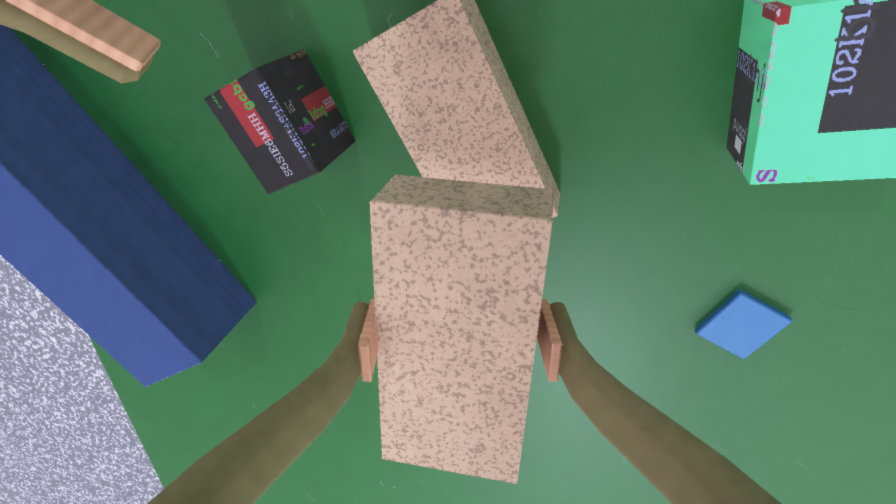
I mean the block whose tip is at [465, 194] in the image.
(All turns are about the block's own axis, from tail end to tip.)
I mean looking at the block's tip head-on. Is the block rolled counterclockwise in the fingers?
no

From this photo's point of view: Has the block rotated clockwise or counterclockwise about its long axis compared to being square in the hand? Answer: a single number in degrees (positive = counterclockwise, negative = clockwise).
-11

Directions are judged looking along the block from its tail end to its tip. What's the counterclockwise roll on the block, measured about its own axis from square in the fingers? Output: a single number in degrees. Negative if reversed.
11

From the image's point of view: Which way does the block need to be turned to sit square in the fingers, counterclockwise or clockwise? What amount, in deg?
counterclockwise, 11°
